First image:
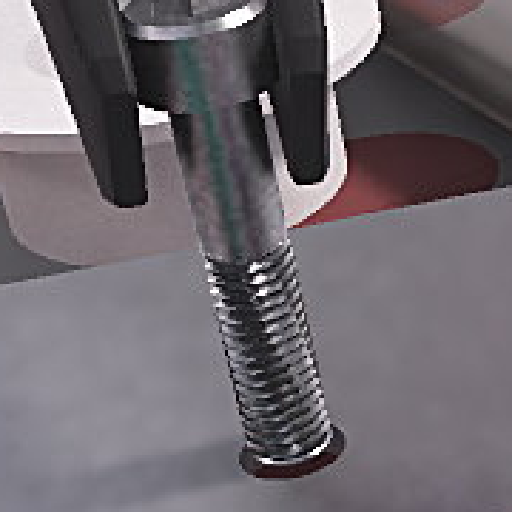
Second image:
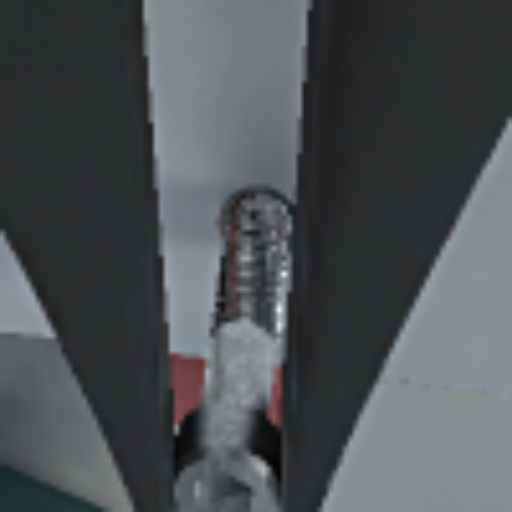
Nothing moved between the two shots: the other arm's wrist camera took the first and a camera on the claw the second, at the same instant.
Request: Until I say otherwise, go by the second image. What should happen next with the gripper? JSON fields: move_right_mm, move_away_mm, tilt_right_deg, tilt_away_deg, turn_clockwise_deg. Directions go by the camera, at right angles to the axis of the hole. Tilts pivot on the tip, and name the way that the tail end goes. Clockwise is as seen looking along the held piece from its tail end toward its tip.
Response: {"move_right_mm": 0.0, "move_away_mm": 0.5, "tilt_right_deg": 0, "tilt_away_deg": 0, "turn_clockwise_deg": 0}
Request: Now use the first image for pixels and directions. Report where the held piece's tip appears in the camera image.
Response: (291, 444)
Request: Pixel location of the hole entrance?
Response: (292, 449)
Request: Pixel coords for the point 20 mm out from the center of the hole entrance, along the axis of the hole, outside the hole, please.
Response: (236, 197)
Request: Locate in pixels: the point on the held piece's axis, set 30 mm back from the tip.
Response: (201, 52)
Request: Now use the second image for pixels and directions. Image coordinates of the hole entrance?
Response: (259, 226)
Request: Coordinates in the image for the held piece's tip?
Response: (259, 222)
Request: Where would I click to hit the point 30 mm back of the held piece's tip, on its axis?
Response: (227, 466)
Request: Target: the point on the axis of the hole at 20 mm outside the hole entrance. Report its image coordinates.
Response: (239, 383)
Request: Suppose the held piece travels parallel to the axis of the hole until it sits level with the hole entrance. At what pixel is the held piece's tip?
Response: (259, 221)
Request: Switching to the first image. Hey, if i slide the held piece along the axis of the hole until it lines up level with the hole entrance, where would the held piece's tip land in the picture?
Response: (291, 446)
